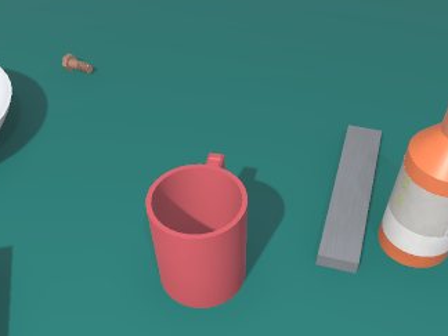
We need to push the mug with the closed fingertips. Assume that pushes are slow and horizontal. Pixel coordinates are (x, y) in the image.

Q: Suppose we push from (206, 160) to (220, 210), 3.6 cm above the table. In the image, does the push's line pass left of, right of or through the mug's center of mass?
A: Right of it

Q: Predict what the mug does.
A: It slides, and turns clockwise by about 15° (seen from above).
